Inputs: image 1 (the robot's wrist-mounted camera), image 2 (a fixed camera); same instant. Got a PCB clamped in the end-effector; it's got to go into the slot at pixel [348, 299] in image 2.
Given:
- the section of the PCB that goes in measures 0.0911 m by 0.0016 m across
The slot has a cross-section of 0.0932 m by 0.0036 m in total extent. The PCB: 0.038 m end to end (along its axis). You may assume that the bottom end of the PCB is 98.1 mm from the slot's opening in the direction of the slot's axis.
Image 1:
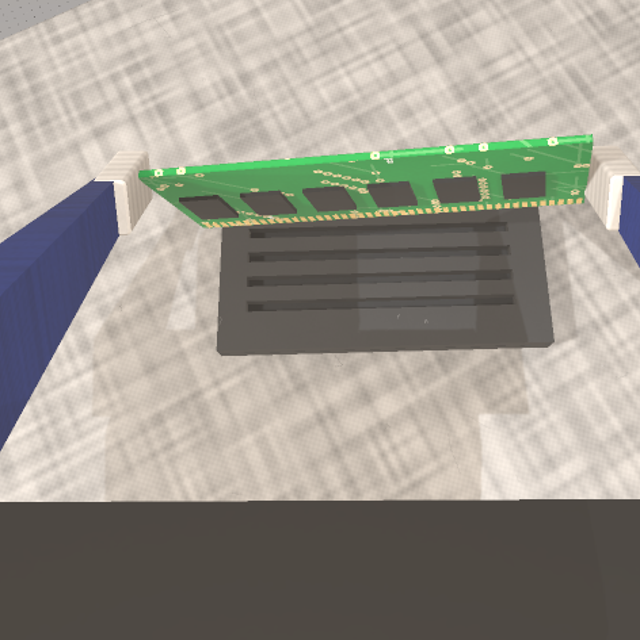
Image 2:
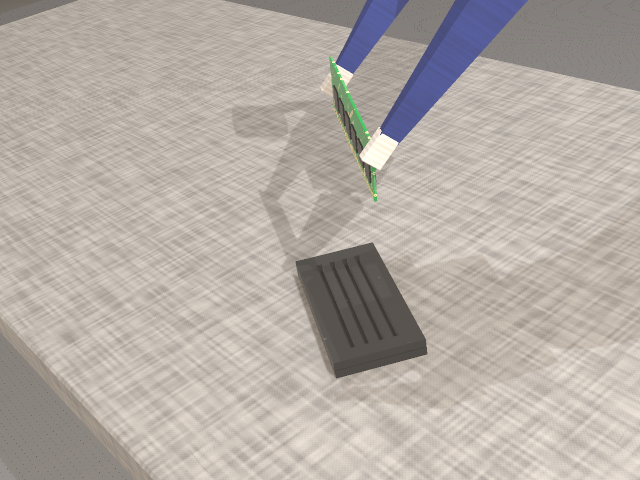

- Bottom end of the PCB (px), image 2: (354, 153)
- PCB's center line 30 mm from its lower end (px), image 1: (361, 170)
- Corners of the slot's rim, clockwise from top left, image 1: (248, 252), (508, 245), (509, 255), (248, 262)
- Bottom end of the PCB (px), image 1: (385, 213)
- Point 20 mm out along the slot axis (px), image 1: (379, 237)
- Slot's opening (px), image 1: (379, 253)
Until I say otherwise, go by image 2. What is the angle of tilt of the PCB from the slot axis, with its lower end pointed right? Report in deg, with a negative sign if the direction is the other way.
-2
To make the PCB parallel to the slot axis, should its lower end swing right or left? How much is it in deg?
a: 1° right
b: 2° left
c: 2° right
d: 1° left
c
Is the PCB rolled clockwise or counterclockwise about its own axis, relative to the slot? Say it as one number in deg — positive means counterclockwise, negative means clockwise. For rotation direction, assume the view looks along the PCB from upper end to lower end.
-1
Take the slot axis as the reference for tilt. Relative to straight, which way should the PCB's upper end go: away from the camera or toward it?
Its upper end should go away from the camera.
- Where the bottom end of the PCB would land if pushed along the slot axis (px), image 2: (374, 292)
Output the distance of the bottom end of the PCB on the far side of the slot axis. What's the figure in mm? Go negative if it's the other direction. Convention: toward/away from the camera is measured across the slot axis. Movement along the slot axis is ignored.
3.1
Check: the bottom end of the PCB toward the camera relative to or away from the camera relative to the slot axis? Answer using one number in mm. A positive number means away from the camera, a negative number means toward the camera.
3.1
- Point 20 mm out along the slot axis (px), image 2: (344, 273)
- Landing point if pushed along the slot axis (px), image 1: (381, 301)
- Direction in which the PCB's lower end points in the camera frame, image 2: [0.10, 0.74, 0.67]
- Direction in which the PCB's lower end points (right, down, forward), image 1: [0.20, 0.39, 0.90]
